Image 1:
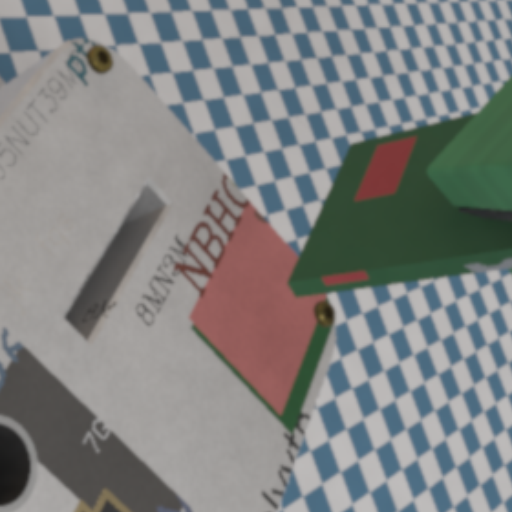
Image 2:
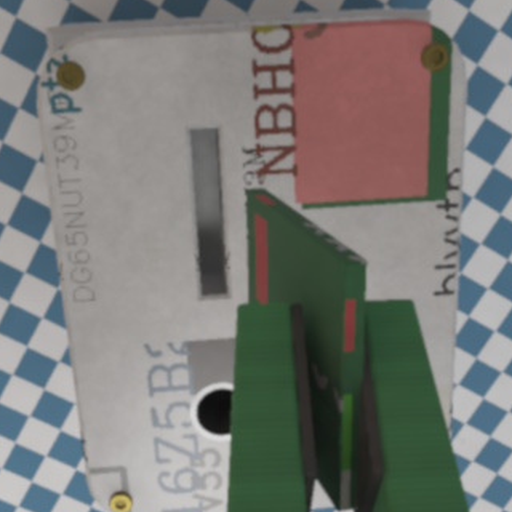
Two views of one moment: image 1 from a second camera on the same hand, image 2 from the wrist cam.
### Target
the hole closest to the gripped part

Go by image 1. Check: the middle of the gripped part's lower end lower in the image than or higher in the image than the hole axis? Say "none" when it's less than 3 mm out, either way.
Lower

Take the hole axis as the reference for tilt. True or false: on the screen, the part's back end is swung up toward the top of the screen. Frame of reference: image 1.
False

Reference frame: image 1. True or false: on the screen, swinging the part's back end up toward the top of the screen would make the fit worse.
False

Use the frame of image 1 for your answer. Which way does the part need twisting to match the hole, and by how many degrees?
Counterclockwise, 2°

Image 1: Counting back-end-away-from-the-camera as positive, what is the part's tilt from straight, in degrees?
5 degrees

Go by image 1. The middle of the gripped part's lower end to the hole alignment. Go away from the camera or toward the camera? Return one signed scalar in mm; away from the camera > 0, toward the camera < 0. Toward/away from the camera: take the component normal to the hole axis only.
-0.6
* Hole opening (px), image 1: x=121, y=256
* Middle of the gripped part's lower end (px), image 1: x=323, y=215
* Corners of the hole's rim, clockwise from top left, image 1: x=149, y=181, x=169, y=203, x=90, y=339, x=66, y=316
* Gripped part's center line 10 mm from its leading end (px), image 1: x=410, y=198
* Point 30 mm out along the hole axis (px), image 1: x=298, y=180
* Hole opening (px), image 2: x=209, y=215
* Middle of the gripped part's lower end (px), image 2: x=255, y=286
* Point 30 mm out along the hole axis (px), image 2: x=219, y=273
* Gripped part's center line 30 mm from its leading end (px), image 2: x=344, y=384
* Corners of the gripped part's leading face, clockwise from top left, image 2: x=245, y=188, x=263, y=187, x=265, y=375, x=249, y=377
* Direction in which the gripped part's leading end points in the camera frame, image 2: [-0.26, -0.35, 0.90]
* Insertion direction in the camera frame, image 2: [-0.09, -0.36, 0.93]
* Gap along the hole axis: 30.9 mm
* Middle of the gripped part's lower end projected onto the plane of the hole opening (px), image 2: x=238, y=224
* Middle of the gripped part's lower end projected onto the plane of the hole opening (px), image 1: x=137, y=287
